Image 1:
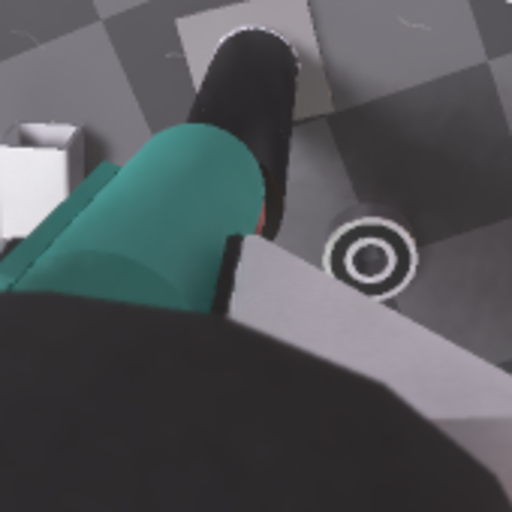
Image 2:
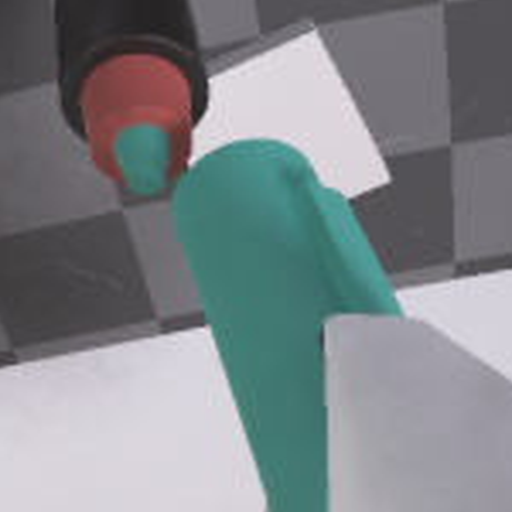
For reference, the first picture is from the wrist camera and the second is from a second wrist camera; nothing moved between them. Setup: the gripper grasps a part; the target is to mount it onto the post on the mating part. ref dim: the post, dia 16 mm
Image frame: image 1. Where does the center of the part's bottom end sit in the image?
[196, 190]

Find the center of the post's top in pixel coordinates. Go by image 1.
[207, 259]

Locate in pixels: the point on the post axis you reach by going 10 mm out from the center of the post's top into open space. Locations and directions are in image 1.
[199, 290]

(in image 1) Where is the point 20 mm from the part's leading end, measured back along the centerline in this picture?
[170, 232]

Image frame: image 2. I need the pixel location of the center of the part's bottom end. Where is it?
[244, 197]

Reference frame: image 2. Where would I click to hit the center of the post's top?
[146, 181]

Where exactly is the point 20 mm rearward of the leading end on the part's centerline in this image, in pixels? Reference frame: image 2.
[288, 302]

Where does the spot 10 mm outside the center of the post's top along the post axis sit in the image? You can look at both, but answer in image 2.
[153, 232]

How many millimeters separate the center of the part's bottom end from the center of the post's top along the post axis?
2.9 mm

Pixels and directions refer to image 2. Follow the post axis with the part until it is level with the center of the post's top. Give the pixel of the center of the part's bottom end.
[240, 184]

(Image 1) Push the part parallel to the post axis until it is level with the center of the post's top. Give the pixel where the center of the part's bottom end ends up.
[198, 182]

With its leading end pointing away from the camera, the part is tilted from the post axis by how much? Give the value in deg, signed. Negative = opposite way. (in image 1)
7

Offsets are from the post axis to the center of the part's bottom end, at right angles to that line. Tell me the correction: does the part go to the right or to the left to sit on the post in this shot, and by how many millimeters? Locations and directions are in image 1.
To the right, 4.3 millimeters

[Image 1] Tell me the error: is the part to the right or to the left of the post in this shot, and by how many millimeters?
To the left, 4.3 millimeters

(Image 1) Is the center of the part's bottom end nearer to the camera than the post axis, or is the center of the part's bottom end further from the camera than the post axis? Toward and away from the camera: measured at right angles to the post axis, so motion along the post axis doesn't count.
Nearer
